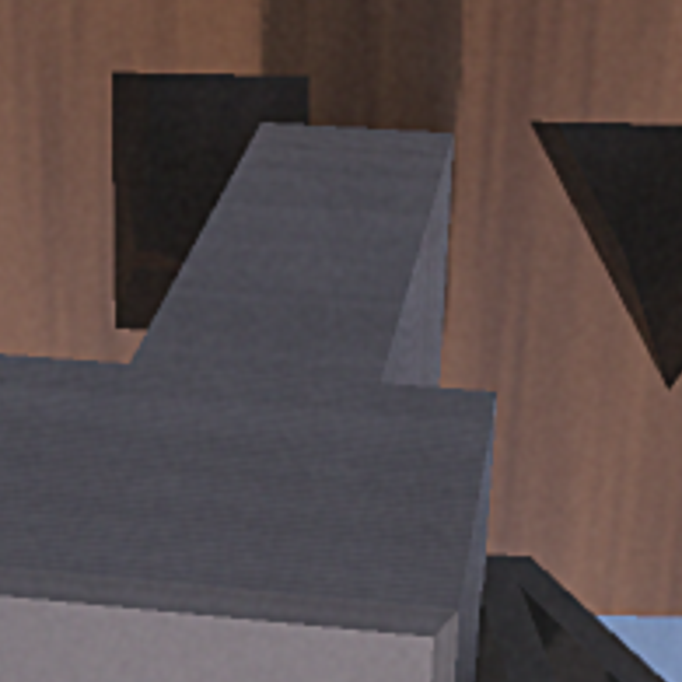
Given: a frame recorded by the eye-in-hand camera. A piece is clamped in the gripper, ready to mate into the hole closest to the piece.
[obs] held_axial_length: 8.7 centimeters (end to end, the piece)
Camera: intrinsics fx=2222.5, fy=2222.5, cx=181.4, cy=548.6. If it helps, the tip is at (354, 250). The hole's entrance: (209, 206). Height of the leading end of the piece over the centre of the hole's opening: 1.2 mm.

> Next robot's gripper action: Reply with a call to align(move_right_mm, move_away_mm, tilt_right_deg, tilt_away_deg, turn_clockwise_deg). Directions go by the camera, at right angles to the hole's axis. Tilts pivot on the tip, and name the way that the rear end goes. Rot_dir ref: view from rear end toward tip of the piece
align(-12.4, -2.4, 7, -2, 0)
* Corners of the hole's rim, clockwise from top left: (111, 72), (310, 75), (303, 334), (114, 329)
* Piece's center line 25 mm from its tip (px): (311, 368)
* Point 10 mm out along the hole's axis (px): (202, 246)
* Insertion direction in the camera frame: [0.07, -0.45, 0.89]
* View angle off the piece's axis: 21°
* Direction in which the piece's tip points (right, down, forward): [0.19, -0.46, 0.87]
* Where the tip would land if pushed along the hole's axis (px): (354, 246)
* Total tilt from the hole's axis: 7°
